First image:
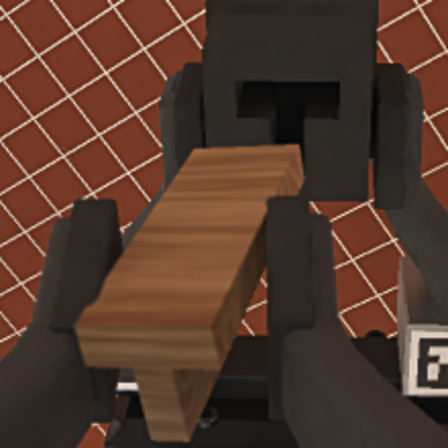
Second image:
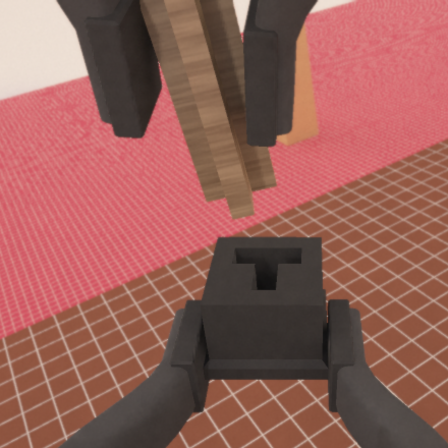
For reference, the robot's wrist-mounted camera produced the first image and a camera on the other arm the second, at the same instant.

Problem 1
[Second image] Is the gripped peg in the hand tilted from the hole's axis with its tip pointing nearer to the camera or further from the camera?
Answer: Nearer
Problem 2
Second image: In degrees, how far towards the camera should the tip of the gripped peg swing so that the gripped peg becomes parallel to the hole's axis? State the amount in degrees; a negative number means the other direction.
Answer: -2
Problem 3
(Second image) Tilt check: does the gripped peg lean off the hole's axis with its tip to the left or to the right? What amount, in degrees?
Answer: Right, 10°
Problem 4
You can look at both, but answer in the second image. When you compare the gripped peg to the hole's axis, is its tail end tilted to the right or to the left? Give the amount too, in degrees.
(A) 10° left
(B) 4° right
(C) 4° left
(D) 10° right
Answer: A
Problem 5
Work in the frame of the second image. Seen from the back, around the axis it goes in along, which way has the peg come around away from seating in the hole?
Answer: Counterclockwise
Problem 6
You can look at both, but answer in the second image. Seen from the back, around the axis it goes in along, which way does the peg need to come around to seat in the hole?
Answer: Clockwise
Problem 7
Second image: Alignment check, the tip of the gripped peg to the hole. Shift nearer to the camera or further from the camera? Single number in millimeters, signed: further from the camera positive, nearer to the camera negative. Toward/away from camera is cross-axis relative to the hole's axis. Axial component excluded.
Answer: 1.0
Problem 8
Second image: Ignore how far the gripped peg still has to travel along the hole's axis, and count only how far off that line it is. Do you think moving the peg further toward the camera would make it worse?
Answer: Yes
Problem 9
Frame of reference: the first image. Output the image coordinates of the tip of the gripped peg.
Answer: (254, 194)
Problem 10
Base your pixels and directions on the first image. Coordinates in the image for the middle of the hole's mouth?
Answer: (287, 128)
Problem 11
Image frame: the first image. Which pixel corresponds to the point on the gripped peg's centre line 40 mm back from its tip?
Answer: (166, 365)
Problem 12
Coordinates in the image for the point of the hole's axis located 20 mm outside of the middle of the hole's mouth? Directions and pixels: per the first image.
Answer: (281, 188)
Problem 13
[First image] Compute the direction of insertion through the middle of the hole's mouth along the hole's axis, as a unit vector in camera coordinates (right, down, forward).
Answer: [0.04, -0.46, 0.89]
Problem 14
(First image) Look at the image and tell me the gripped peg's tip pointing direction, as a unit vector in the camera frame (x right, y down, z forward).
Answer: [0.22, -0.45, 0.87]
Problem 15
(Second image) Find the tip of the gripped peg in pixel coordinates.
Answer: (242, 199)
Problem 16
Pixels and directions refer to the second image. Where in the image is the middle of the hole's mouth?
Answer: (266, 268)
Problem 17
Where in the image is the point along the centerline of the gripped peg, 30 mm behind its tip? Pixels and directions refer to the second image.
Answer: (198, 50)
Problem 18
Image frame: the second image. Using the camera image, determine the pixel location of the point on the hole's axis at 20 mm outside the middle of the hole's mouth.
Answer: (261, 192)
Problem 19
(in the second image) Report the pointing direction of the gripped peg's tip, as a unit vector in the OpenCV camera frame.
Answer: [0.17, 0.78, 0.60]
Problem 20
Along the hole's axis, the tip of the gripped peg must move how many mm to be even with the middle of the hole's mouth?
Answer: 19.2 mm
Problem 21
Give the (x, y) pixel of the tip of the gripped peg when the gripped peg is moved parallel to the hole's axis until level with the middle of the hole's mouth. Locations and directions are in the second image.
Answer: (248, 271)
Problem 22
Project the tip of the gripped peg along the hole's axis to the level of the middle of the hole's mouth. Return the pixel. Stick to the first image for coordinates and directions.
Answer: (263, 136)
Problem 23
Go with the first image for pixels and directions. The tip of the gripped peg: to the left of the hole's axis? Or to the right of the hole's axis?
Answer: Left
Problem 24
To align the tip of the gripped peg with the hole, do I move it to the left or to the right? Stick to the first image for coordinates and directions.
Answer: Right
